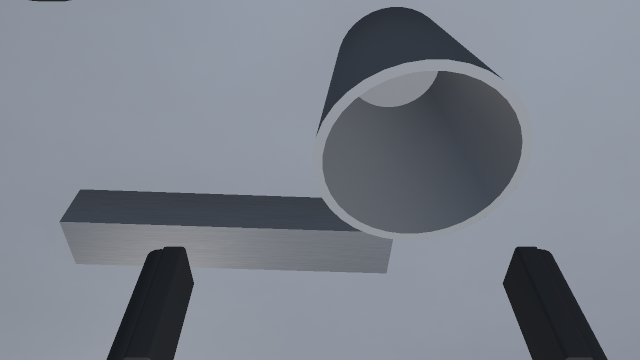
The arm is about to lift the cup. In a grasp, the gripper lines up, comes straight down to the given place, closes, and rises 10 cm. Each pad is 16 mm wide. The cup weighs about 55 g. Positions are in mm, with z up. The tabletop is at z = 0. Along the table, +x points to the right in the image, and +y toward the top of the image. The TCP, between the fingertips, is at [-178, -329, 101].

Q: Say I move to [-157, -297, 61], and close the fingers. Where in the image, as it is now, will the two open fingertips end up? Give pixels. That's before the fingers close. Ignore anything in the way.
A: [257, 125] and [551, 125]

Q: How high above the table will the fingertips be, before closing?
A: 61 mm

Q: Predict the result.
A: It's held firmly, and lifts cleanly.

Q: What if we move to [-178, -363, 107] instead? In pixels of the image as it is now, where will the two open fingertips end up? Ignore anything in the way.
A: [201, 338] and [490, 338]

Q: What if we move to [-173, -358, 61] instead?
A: [232, 241] and [476, 241]

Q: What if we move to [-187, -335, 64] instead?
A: [191, 208] and [455, 208]

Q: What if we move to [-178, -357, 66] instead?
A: [218, 249] and [467, 249]

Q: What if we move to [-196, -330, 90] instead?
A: [147, 244] and [447, 244]

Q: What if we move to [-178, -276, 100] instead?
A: [159, 132] and [553, 132]

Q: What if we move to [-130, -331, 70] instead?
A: [327, 210] and [602, 210]

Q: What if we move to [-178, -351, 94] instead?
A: [204, 291] and [487, 290]
